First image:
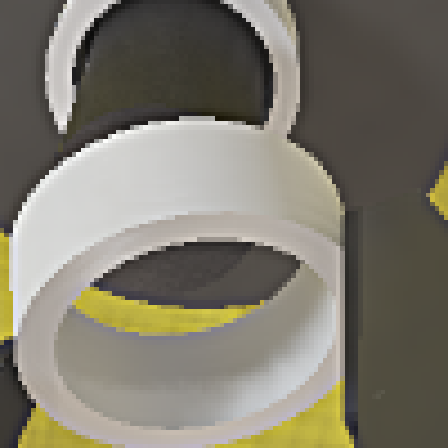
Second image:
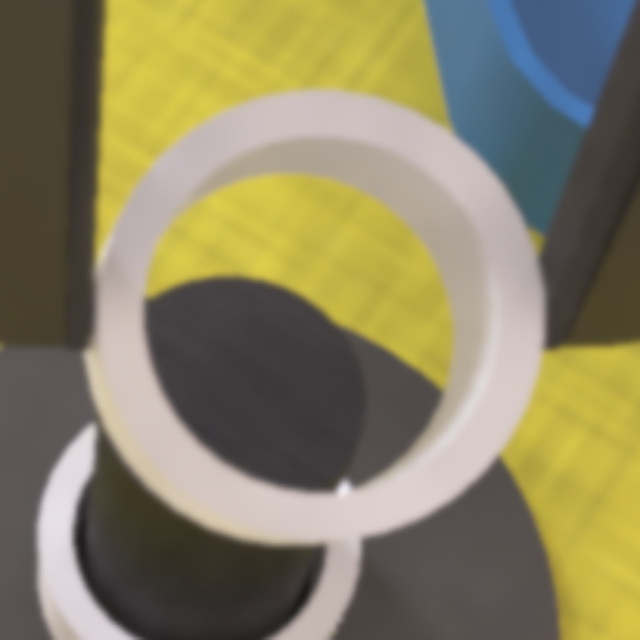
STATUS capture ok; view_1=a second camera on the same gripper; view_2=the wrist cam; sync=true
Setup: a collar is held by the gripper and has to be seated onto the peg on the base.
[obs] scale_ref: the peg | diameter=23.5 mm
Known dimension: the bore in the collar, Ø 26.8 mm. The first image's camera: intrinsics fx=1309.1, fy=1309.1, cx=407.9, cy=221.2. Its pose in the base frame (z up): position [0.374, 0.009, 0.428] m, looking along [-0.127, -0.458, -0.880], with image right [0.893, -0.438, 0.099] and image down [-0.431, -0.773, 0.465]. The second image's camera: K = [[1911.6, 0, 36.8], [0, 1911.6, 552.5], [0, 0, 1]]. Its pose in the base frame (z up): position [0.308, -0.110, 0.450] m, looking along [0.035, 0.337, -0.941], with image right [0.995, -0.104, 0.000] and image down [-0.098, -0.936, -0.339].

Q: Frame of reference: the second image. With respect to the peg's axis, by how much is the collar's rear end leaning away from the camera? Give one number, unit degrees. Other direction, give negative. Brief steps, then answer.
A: Leading end at (290, 337)
10 mm back along its center line: (314, 320)
If it were straight, that would be at (307, 279)
The difference has a component of 34.7 px closer to the camera
At about 11.68 px/mm, that's 34.7 / 11.68 = 3.0 mm
Its rear end leans asin(3.0 / 10) = 17° that way, so its leading end points farther from the camera
Answer: -17
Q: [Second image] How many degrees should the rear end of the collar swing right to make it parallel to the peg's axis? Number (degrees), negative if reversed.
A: -7
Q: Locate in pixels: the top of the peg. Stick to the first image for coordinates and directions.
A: (156, 203)
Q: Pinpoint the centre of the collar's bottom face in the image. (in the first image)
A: (182, 245)
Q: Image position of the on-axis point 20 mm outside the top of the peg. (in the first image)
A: (141, 297)
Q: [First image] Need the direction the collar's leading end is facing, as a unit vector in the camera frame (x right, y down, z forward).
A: [-0.25, -0.68, 0.69]
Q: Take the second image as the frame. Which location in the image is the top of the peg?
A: (232, 394)
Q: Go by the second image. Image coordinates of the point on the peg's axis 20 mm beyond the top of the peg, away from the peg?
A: (256, 287)
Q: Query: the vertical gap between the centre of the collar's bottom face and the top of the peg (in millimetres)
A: 11.8 mm
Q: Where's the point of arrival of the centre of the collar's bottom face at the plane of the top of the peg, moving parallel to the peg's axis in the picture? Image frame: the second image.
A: (274, 397)
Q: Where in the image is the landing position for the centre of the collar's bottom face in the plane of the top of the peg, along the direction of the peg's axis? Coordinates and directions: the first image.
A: (187, 194)
